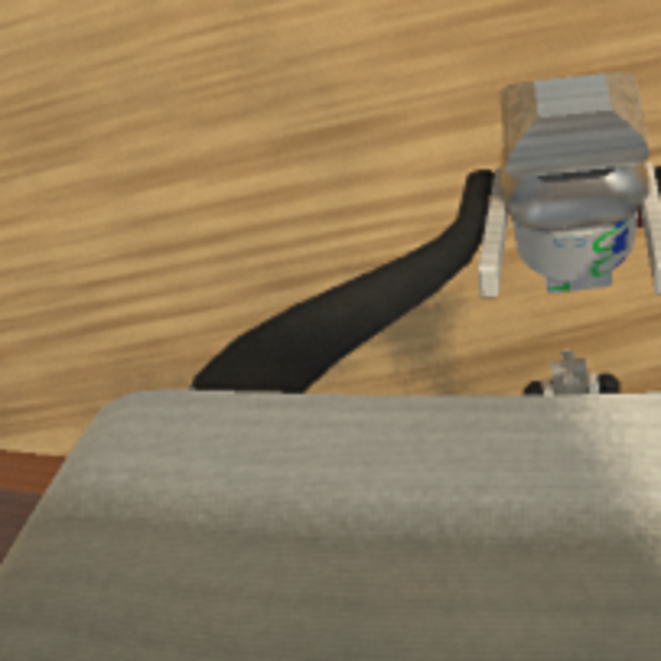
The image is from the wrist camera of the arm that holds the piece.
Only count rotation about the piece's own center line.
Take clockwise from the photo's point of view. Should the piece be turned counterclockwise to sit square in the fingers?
No

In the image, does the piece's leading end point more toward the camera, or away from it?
Away
